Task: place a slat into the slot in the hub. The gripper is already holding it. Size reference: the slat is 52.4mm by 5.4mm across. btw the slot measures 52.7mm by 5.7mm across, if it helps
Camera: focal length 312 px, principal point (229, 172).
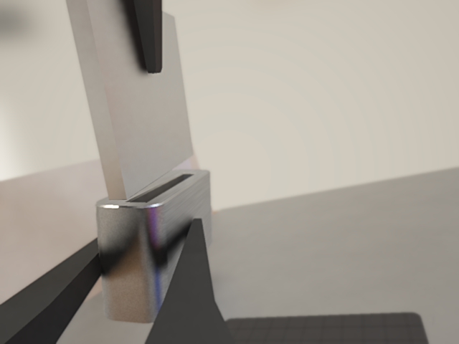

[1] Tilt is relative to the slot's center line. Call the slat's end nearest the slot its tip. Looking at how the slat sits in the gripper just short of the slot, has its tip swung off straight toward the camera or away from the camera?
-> Its tip has swung 5.0° away from the camera.
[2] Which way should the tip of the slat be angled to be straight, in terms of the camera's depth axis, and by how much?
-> Toward the camera, 5.0°
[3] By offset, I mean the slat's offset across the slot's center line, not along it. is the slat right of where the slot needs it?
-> no
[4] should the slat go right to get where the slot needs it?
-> yes
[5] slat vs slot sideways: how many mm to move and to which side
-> 2.6 mm, right
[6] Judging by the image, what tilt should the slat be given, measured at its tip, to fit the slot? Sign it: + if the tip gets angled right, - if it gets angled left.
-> -6.1°
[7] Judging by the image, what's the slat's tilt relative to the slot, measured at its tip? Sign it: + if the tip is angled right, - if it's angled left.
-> 6.1°
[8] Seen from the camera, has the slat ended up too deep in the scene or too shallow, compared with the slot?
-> Too shallow
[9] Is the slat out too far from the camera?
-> No
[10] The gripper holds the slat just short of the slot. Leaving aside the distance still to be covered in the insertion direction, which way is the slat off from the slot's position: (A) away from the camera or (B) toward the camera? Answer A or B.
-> B
